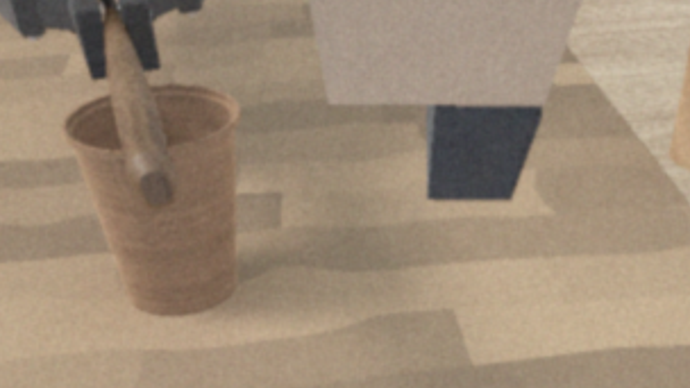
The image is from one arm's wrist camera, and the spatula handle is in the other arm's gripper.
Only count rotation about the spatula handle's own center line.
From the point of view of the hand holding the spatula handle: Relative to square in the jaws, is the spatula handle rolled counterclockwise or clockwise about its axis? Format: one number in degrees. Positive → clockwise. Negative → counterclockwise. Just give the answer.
+10.8
